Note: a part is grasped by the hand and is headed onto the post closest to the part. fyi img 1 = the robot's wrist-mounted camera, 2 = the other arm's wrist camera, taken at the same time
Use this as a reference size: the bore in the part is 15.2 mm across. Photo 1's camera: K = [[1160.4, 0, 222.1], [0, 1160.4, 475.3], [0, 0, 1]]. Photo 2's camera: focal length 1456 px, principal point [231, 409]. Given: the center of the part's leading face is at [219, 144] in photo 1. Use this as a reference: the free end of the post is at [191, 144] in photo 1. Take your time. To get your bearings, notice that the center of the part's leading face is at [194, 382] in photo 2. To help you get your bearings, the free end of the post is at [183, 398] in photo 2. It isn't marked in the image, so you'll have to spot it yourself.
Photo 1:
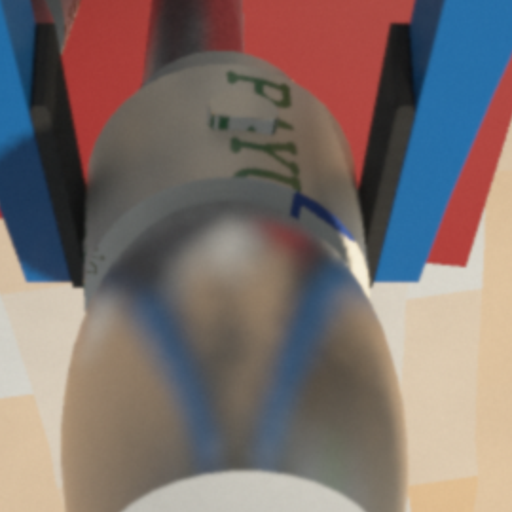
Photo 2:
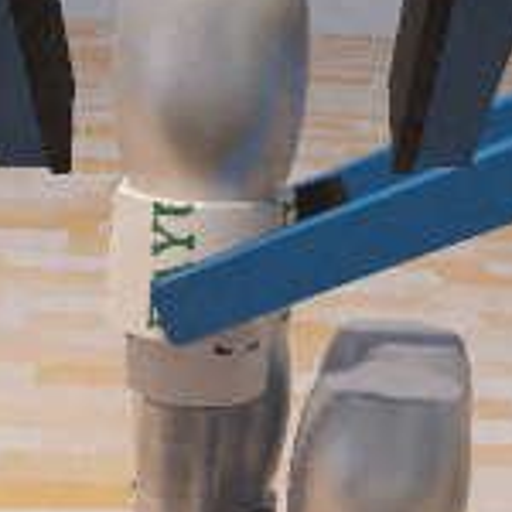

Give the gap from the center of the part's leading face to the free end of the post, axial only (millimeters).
4.1
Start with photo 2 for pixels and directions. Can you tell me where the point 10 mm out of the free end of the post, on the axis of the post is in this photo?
[187, 344]
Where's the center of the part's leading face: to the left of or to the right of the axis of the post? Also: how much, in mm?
1.9 mm right
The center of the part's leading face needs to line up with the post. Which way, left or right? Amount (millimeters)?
1.9 mm left
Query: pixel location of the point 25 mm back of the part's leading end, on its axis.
[202, 242]
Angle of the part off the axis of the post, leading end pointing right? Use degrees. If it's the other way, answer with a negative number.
1
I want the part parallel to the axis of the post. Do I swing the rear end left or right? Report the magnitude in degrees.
1° right
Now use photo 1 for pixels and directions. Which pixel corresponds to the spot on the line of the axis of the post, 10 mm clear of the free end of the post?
[189, 182]
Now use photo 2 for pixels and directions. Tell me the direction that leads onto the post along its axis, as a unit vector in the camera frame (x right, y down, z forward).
[-0.08, 0.95, 0.30]
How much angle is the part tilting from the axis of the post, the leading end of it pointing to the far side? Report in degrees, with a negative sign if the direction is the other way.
1
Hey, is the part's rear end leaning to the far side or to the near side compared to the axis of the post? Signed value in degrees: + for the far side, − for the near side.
-1
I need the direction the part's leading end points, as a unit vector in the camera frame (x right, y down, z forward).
[-0.06, 0.94, 0.33]
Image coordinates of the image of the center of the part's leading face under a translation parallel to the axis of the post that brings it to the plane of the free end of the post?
[193, 405]
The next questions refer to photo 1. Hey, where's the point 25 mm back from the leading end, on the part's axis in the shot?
[224, 255]
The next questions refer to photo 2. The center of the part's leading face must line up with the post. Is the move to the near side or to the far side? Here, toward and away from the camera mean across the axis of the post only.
far side
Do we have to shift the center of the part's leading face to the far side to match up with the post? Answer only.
yes
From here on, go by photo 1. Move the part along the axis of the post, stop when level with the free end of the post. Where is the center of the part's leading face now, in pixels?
[219, 129]
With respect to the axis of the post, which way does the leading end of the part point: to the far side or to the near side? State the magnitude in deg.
1° to the near side
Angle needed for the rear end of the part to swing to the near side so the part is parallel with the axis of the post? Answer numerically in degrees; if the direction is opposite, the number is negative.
1
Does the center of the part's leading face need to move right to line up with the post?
no
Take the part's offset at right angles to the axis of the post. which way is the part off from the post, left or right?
right
